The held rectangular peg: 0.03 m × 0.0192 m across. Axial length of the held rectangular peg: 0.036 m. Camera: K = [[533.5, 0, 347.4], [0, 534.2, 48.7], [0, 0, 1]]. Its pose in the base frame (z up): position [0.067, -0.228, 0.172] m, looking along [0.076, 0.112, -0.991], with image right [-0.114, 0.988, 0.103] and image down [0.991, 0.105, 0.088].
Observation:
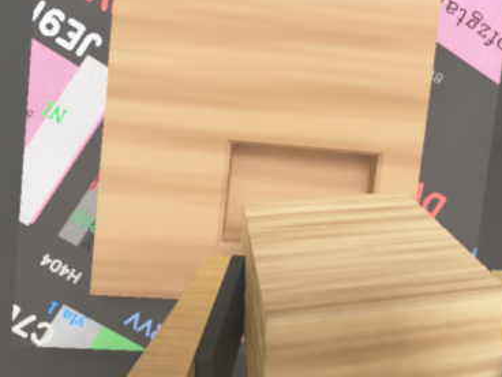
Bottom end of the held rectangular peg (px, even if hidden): (324, 246)
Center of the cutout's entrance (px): (300, 199)
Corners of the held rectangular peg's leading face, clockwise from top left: (245, 202), (401, 194), (396, 285), (242, 301)
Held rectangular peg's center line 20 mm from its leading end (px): (355, 307)
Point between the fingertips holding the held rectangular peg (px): (358, 294)
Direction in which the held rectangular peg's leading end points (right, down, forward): [-0.26, -0.09, 0.96]
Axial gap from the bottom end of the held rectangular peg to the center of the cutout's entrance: 26.9 mm
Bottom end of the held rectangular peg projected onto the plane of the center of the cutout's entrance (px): (317, 193)
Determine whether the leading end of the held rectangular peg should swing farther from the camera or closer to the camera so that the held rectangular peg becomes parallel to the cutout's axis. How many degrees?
1.2 deg farther
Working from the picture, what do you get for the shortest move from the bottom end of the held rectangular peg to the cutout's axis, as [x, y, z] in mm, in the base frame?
[1.8, -3.8, 0.0]
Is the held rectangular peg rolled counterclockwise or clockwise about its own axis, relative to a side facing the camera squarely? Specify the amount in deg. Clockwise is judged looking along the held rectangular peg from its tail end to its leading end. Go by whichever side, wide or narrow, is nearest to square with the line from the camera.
27.2 deg clockwise
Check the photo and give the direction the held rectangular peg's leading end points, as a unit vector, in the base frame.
[0.01, -0.16, -0.99]
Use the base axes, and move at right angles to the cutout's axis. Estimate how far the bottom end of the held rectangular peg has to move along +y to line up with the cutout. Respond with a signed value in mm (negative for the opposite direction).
-3.8
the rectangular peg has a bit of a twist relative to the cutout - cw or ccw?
ccw
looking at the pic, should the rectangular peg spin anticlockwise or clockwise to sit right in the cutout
clockwise
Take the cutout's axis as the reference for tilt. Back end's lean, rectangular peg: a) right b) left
a
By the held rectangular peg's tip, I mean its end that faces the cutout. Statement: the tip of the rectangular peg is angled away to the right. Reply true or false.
false
